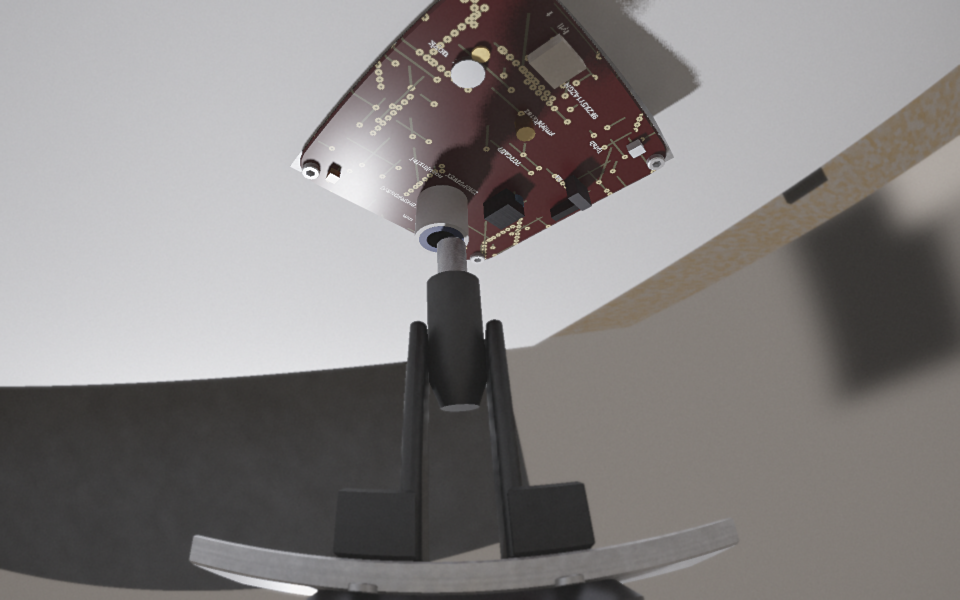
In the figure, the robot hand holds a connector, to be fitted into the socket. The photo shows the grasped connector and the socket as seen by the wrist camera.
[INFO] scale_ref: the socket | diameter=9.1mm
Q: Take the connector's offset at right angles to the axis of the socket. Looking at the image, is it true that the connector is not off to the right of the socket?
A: No
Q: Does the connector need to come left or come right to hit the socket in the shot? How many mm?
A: Left, 2.9 mm
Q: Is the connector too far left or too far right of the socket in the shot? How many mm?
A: Right, 2.9 mm
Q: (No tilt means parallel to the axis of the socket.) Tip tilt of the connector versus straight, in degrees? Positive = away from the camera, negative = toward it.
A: -2°
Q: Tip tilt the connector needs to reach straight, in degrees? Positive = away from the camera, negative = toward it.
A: +2°
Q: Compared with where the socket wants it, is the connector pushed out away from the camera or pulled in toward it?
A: Pulled in
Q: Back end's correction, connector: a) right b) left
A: b
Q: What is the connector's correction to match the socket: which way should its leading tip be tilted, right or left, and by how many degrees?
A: Right, 2 degrees
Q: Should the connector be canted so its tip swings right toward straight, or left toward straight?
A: Right
